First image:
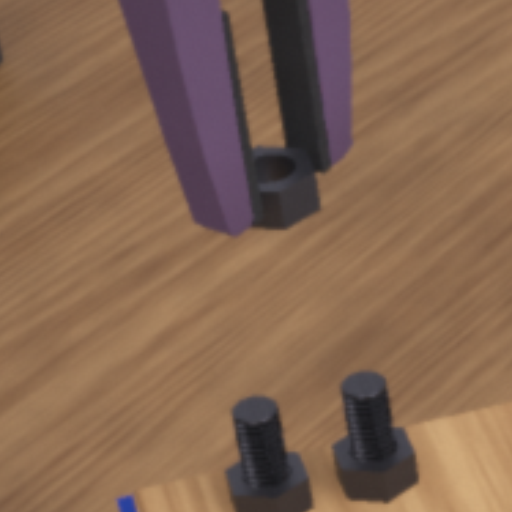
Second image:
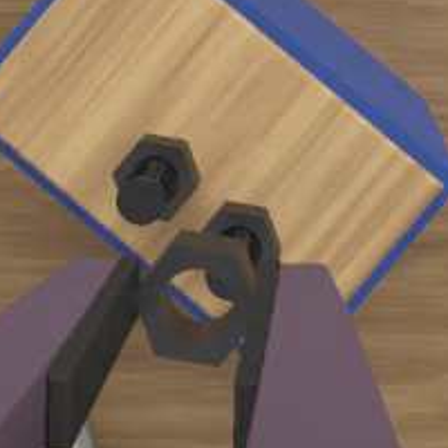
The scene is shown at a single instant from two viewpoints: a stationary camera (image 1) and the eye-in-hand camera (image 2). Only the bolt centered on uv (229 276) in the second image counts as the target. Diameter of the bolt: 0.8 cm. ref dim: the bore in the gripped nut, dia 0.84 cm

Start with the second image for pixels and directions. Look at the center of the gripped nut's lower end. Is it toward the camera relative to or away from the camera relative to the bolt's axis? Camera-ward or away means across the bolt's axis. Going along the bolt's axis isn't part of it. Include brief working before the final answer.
The second image: leading end at (203, 286), bolt at (229, 276)
The first image: leading end at (274, 207), bolt at (254, 408)
Let g be the gap along the axis, d the offset away from the second image's camera, and s the offset to the right in the second image
s ≈ -2.9 mm
In the second image it looks 1.9 mm out along the axis: 0.32 g + 0.95 d + 0.02 s = 1.9
In the first image it looks 29.3 mm out along the axis: 0.82 g + 0.5 d - 0.27 s = 29.3
Solving: g = 42.2 mm, d = -12.1 mm
So: Toward
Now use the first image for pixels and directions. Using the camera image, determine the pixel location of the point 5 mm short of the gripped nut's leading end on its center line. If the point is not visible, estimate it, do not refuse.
(269, 179)
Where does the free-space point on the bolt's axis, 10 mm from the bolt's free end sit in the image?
(245, 358)
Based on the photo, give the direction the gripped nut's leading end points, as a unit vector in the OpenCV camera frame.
[0.03, 0.76, 0.65]
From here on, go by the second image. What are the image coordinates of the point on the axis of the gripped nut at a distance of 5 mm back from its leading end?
(198, 300)
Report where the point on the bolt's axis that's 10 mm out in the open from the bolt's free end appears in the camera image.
(222, 298)
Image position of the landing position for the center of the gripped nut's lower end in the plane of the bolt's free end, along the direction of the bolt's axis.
(236, 196)
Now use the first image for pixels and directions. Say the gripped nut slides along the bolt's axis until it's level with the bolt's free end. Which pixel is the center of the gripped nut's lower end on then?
(312, 433)
